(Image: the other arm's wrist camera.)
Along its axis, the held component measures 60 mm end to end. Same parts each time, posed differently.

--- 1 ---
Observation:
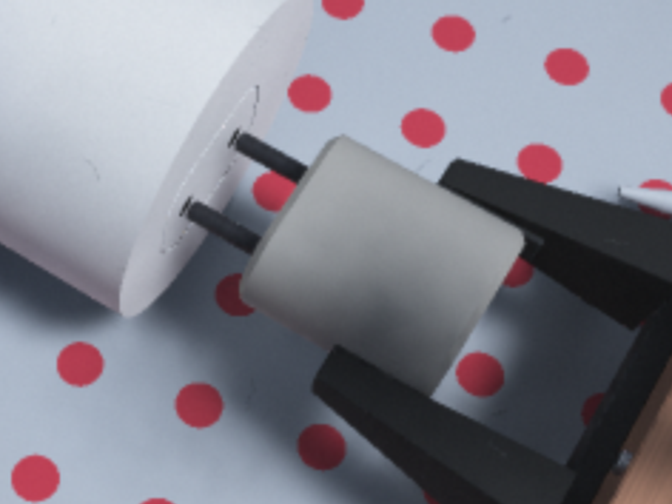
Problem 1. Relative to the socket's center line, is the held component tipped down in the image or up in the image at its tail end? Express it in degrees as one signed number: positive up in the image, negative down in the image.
0
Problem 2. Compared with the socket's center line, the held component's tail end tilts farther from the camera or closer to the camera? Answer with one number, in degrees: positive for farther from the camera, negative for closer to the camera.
0
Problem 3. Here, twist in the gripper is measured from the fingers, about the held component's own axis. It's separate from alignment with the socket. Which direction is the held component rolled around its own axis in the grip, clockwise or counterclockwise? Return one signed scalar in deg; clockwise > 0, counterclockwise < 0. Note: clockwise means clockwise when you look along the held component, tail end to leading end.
0
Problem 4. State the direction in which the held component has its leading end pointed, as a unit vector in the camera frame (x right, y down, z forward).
[-0.83, -0.51, 0.21]
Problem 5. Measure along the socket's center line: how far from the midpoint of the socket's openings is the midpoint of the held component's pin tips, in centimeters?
0.11 cm

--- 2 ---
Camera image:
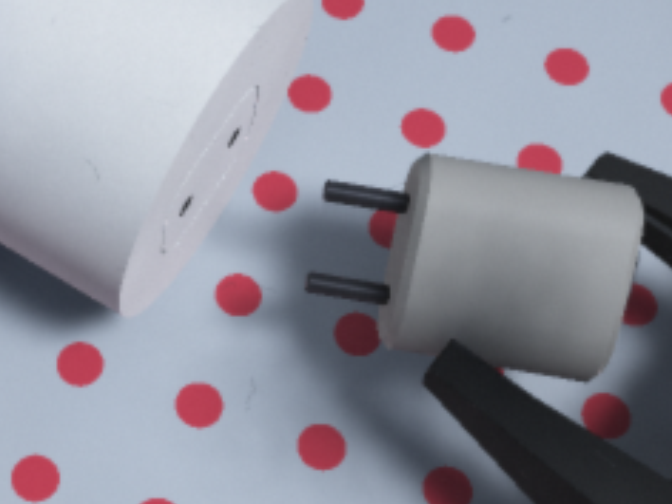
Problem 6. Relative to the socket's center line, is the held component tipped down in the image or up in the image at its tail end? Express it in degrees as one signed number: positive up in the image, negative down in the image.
20
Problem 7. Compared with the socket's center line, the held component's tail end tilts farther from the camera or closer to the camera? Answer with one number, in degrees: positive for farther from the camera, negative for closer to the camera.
11
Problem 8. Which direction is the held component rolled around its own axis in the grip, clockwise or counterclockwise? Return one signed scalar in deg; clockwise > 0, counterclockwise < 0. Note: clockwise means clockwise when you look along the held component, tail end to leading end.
-30
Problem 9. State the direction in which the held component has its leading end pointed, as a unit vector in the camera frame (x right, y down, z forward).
[-0.98, -0.17, 0.07]
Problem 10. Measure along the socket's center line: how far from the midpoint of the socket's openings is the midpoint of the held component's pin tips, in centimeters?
2.52 cm

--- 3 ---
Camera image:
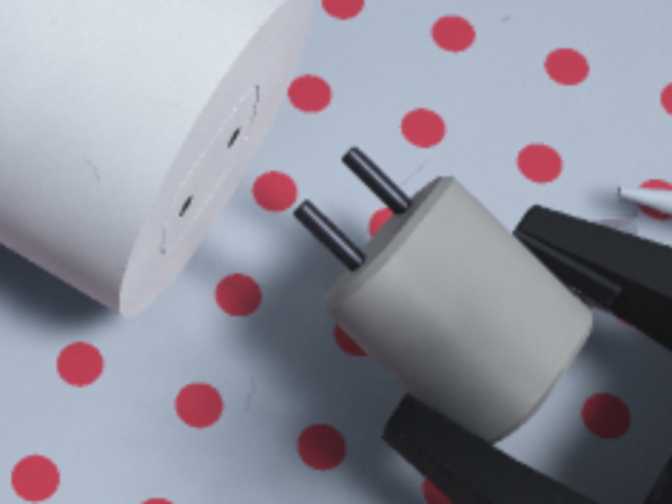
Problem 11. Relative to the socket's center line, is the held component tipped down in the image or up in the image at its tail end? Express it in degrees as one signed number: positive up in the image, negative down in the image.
-15
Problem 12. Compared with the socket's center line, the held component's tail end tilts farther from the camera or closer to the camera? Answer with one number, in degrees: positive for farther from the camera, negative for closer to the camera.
11
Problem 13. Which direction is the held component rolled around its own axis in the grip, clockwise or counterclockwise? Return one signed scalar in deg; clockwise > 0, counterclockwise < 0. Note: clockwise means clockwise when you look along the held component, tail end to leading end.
15
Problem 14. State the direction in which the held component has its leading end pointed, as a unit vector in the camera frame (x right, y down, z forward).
[-0.72, -0.70, -0.02]
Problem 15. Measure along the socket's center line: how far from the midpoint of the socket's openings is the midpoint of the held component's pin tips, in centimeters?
2.08 cm

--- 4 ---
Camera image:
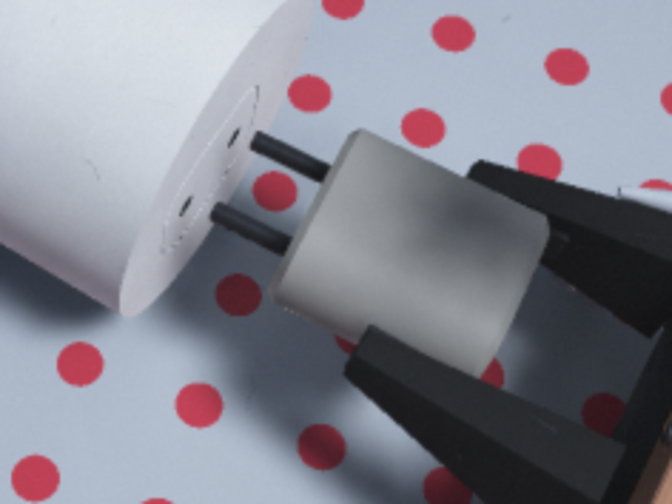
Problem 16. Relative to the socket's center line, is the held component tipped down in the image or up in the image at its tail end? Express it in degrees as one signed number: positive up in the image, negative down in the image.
3
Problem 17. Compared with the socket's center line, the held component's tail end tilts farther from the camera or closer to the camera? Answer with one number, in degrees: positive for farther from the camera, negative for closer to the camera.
5
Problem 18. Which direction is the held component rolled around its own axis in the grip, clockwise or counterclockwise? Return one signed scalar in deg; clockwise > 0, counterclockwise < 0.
-8
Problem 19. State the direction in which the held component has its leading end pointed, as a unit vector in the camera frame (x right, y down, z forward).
[-0.88, -0.46, 0.14]
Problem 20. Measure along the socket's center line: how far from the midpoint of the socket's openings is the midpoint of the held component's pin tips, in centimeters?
0.52 cm

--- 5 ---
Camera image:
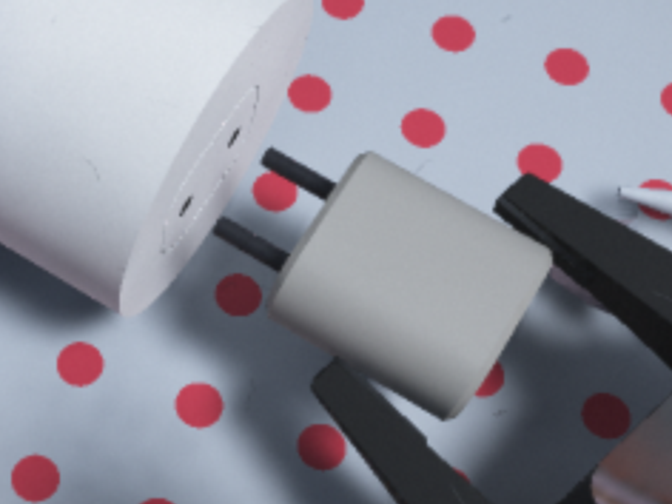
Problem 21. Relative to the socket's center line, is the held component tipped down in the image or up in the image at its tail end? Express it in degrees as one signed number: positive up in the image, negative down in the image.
0
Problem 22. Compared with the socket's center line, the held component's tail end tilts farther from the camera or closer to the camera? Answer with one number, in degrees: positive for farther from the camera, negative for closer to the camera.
0
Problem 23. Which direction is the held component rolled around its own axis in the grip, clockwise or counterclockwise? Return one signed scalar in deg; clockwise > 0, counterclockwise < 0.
15
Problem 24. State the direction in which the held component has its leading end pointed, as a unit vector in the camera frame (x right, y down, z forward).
[-0.83, -0.52, 0.21]
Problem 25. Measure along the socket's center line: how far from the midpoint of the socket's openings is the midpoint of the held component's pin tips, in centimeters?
0.74 cm
